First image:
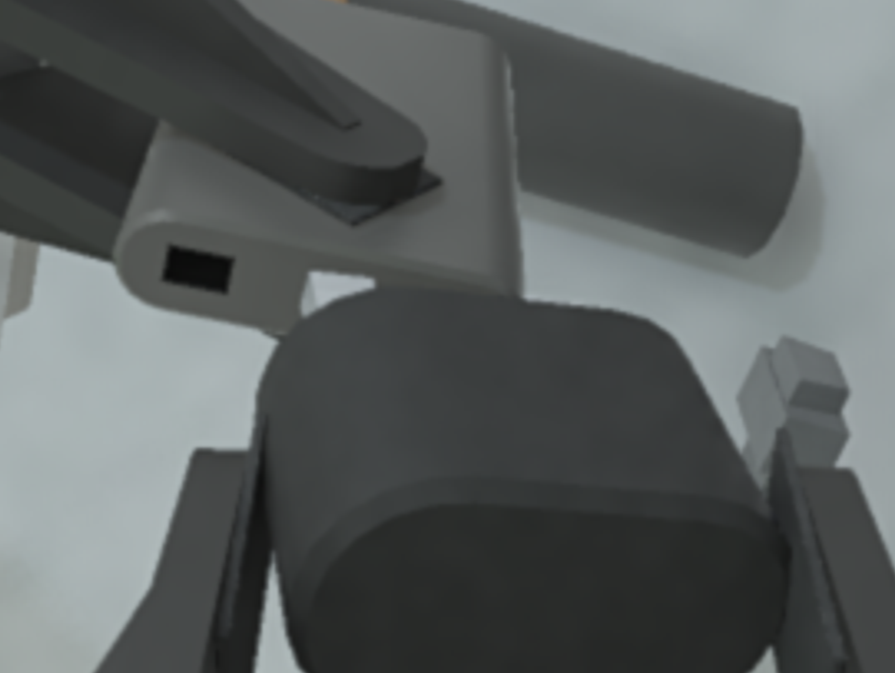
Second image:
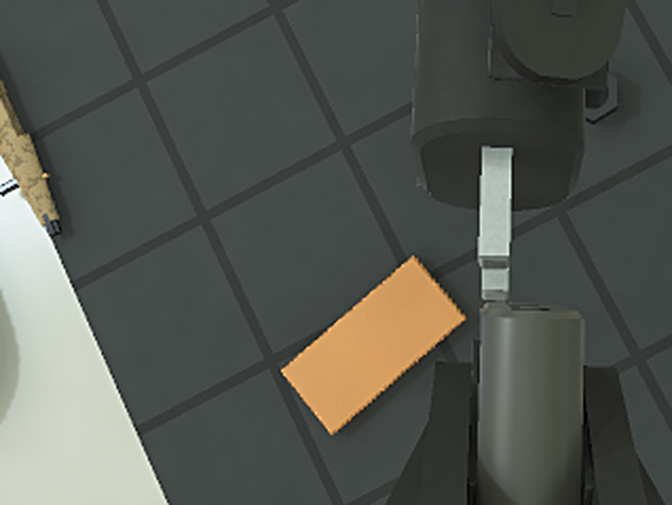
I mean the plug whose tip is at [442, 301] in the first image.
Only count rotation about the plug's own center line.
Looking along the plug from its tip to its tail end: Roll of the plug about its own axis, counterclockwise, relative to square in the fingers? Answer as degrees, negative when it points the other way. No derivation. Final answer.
14
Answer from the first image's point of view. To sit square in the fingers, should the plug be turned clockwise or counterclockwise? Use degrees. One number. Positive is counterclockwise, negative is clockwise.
14
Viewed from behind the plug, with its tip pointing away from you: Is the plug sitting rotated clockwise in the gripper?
yes
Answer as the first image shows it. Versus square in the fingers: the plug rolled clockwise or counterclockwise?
clockwise
